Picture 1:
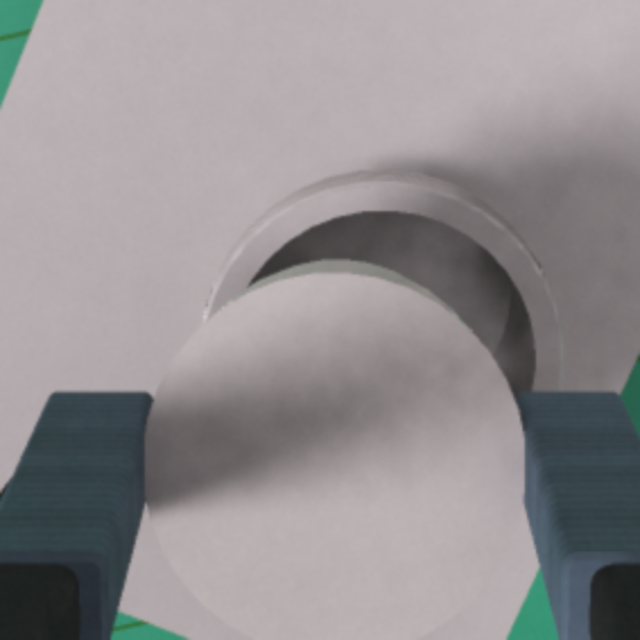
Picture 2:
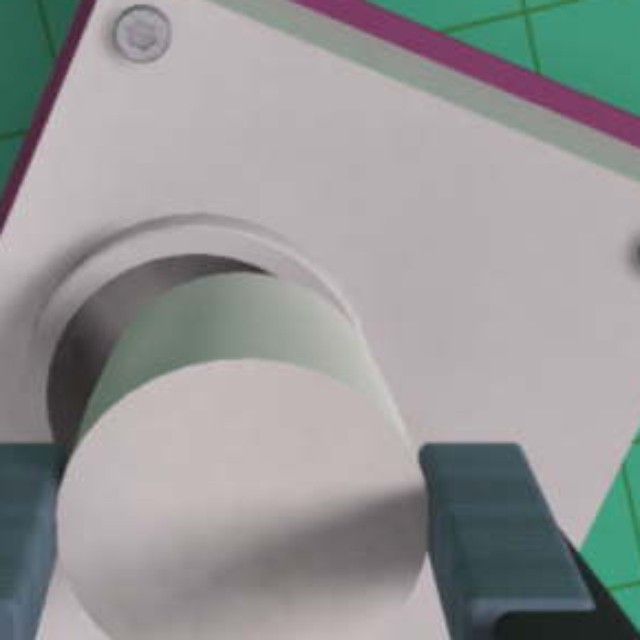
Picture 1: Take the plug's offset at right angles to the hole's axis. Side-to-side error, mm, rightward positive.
-4.5 mm
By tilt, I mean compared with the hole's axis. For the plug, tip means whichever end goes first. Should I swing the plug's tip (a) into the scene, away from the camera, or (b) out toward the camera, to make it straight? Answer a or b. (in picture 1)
b
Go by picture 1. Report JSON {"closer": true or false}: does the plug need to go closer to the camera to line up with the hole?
{"closer": true}
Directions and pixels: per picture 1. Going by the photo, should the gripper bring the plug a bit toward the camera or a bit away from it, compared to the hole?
A bit toward the camera, 1.8 mm.
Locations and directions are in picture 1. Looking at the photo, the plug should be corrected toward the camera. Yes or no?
Yes
